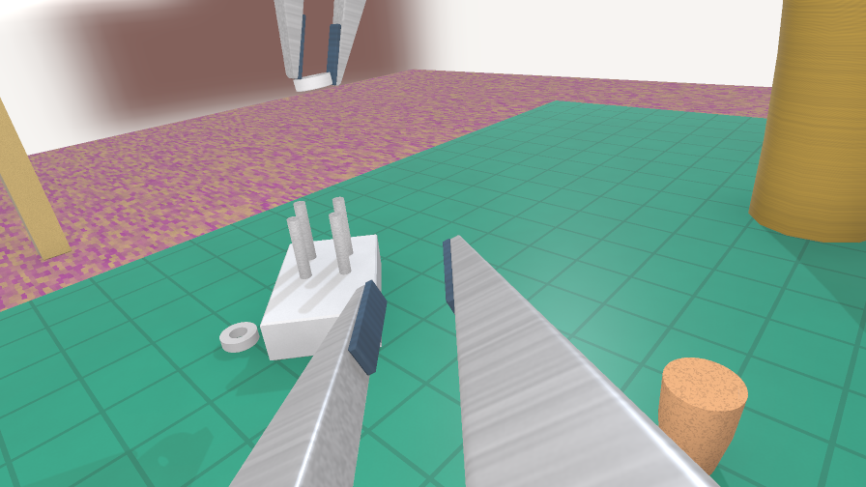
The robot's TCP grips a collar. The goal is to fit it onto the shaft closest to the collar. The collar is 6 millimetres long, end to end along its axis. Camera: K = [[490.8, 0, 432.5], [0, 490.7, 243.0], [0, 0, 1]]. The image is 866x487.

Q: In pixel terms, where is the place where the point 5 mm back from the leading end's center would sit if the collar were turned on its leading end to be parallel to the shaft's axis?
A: (313, 78)

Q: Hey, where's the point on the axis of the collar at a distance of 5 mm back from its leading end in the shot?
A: (312, 78)

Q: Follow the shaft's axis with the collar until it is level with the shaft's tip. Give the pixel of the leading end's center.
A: (334, 196)

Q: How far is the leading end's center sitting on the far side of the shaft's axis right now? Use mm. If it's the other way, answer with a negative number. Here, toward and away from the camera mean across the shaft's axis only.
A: 5

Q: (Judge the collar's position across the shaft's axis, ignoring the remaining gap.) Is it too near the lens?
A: No

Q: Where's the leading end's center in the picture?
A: (314, 87)

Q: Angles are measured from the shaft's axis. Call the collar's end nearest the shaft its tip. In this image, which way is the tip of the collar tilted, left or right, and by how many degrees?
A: Right, 5 degrees

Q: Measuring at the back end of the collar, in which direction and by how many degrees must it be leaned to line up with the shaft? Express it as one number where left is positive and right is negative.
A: -5°

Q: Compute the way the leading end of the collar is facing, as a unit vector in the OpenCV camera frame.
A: [0.18, 0.89, 0.41]

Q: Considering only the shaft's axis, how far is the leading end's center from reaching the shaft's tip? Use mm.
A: 64 mm

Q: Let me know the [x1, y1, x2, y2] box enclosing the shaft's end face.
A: [332, 196, 343, 201]

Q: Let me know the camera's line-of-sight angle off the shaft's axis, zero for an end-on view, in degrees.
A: 69

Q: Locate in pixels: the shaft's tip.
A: (338, 199)
